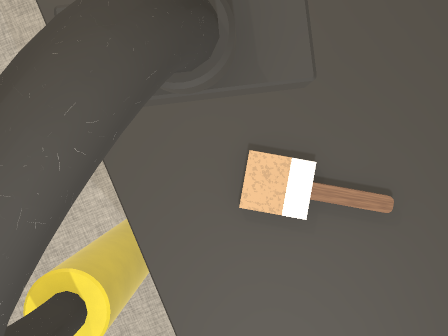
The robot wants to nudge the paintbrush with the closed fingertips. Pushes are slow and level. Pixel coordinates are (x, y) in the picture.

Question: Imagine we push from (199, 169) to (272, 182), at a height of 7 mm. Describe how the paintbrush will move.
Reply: It slides along with almost no turn.
